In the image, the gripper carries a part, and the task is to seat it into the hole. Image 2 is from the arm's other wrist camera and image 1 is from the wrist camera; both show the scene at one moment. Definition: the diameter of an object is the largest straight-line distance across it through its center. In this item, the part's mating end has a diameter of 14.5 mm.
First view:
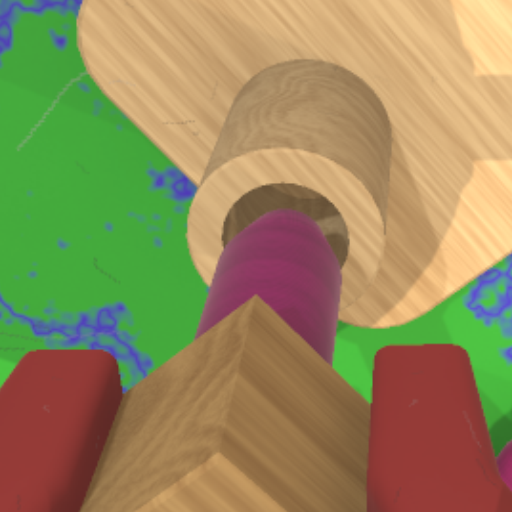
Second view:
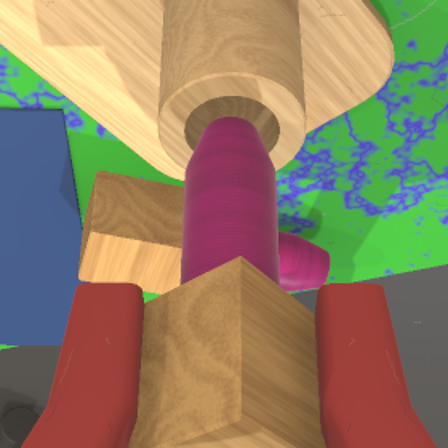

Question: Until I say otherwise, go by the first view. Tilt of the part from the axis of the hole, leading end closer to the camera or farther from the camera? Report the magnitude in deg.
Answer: 0°
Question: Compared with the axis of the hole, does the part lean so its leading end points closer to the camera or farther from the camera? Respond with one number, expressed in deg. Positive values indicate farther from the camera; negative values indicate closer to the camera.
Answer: 0
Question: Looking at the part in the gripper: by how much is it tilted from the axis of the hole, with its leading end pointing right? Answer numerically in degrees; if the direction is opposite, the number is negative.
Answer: 0
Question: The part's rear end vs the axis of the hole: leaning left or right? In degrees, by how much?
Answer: 0°
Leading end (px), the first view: (286, 243)
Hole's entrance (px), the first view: (285, 240)
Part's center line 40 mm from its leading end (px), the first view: (245, 442)
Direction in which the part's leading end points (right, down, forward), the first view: [-0.03, -0.47, 0.88]
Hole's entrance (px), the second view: (232, 132)
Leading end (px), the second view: (230, 138)
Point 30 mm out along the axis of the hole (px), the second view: (233, 279)
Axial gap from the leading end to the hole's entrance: 1.1 mm
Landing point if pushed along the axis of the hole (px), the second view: (230, 133)
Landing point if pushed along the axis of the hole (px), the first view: (287, 239)
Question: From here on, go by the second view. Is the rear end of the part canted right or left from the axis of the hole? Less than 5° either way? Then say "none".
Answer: none
